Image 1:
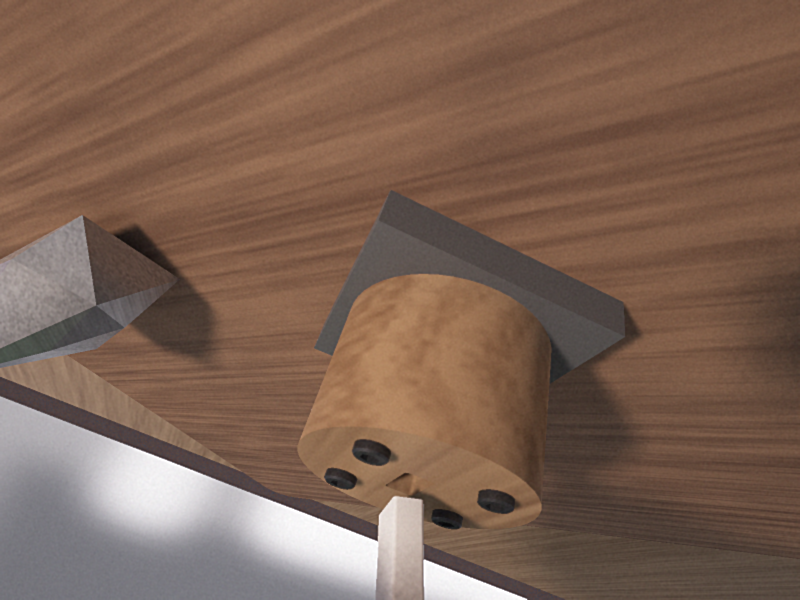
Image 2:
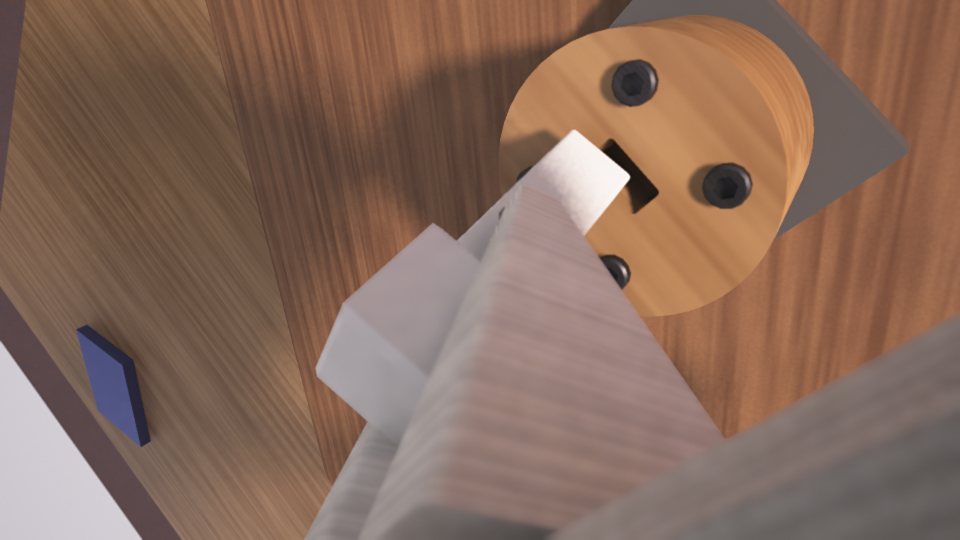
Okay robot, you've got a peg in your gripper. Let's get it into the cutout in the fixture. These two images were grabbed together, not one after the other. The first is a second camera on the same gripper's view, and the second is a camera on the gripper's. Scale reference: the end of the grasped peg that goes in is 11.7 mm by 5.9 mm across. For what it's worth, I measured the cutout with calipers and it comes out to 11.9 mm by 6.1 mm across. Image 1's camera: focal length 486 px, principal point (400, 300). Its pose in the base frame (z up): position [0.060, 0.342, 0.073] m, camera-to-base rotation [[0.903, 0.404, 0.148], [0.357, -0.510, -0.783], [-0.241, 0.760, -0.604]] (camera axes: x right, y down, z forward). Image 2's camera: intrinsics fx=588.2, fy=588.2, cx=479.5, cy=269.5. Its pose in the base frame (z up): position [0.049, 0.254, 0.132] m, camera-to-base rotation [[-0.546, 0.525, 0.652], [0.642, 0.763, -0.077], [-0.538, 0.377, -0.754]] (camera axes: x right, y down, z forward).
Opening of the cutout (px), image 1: (408, 484)
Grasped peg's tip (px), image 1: (400, 508)
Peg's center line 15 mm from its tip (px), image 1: (398, 595)
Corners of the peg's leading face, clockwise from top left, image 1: (394, 496), (424, 499), (406, 519), (378, 516)
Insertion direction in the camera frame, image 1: [0.24, -0.76, 0.60]
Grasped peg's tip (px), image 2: (591, 164)
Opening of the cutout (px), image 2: (622, 176)
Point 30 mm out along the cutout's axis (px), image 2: (535, 239)
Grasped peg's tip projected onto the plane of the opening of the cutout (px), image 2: (600, 159)
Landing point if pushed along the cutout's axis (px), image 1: (404, 490)
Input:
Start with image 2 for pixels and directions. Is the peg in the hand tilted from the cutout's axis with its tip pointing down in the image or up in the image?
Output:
Up
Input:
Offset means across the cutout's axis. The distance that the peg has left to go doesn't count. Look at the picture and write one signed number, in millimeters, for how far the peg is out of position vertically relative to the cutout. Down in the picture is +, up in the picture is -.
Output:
-2.2 mm
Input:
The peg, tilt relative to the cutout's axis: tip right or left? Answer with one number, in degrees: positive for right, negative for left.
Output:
1
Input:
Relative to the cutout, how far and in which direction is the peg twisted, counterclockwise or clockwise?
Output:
It's twisted 5° counterclockwise.
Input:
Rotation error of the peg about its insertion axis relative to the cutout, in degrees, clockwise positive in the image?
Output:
-5
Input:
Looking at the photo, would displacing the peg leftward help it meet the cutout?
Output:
No
